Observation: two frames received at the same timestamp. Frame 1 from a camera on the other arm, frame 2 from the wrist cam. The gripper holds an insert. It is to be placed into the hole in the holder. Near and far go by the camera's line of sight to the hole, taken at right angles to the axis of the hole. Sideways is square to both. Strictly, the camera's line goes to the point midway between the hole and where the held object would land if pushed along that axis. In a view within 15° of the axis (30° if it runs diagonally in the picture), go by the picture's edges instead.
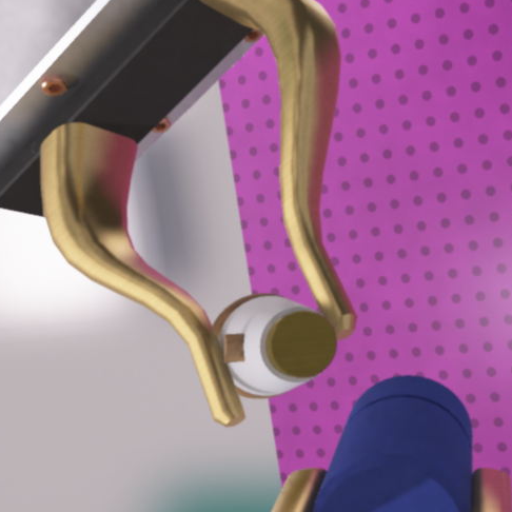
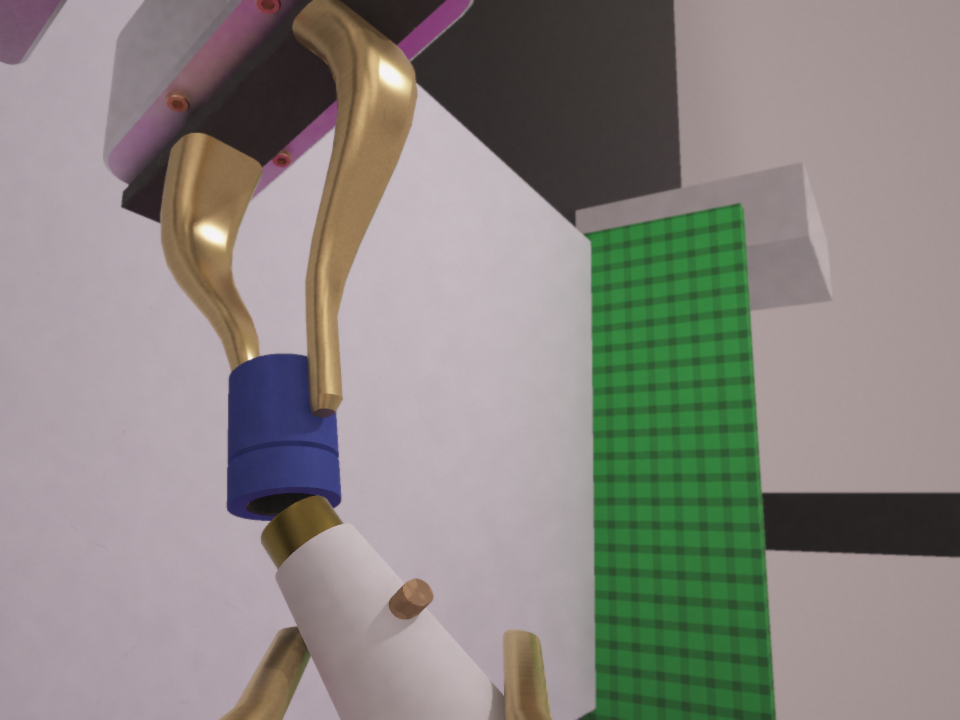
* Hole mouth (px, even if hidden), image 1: (409, 435)
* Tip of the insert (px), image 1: (304, 344)
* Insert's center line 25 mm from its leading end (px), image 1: (281, 344)
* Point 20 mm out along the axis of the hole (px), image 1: (419, 381)
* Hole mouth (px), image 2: (285, 504)
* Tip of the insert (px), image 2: (293, 519)
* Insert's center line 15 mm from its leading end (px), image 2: (353, 610)
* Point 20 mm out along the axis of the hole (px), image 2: (288, 632)
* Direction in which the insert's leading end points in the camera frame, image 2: [-0.61, -0.70, 0.37]
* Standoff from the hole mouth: 8.1 mm
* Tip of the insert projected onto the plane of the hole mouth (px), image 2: (291, 462)
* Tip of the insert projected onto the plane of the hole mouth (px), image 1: (291, 363)
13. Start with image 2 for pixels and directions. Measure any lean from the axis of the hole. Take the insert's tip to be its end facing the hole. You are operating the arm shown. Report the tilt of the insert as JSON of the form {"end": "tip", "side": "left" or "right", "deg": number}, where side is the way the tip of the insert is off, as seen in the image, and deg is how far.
{"end": "tip", "side": "left", "deg": 28}
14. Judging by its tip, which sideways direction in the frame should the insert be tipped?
Right
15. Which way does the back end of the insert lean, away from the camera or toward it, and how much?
Toward the camera, 8 degrees.
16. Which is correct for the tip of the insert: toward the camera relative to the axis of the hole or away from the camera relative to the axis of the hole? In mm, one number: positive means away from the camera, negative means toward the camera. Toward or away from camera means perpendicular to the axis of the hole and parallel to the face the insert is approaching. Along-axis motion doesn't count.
-19.7
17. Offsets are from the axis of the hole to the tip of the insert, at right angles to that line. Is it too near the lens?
Yes
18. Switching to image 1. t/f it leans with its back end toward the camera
false
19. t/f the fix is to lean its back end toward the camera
true
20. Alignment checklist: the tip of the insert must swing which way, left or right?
left
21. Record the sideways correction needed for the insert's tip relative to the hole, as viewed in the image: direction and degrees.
Left, 13°
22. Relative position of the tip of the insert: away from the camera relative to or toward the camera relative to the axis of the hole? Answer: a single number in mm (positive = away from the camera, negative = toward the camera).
-3.8
